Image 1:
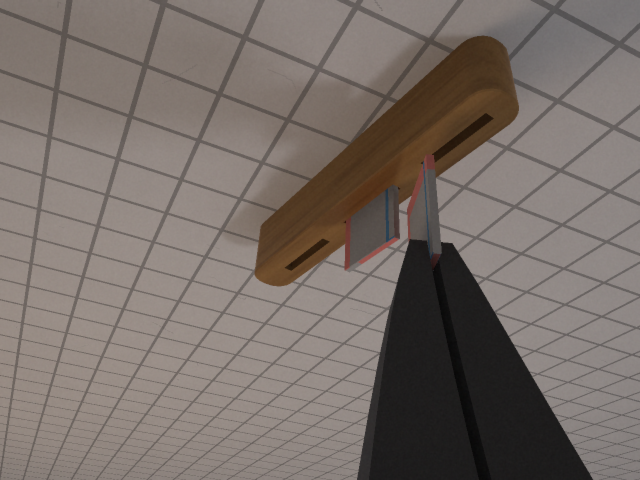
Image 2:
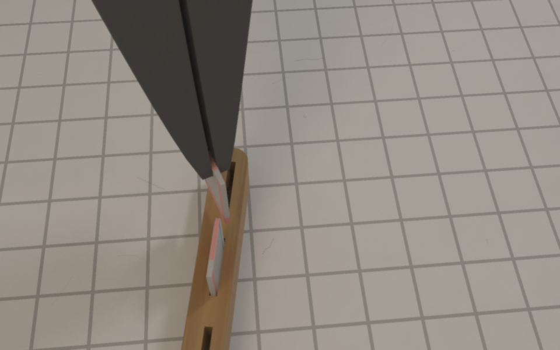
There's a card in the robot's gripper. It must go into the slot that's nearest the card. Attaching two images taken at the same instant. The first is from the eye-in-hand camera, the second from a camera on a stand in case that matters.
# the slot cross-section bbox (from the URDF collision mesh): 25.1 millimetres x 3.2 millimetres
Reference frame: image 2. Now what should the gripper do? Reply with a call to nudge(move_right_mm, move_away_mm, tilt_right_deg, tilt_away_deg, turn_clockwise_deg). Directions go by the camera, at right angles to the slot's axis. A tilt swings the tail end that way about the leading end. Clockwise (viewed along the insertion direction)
nudge(5.8, 10.9, 0, 0, 30)

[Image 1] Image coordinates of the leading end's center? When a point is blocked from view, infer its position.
(419, 183)

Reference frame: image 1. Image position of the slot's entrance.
(455, 141)

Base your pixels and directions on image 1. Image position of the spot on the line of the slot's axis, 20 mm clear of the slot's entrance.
(461, 197)

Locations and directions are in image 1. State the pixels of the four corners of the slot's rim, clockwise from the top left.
(420, 163), (485, 112), (494, 118), (428, 167)

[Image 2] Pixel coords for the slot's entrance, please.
(228, 185)

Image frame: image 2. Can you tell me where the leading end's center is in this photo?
(216, 200)

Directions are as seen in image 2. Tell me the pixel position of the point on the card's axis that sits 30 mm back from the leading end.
(210, 161)

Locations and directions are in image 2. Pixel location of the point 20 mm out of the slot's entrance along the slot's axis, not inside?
(225, 161)

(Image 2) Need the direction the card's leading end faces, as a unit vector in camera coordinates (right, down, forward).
[-0.01, 0.51, 0.86]

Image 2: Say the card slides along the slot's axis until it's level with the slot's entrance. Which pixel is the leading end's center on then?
(218, 209)

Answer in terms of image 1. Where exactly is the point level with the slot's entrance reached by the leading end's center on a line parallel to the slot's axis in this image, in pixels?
(418, 160)
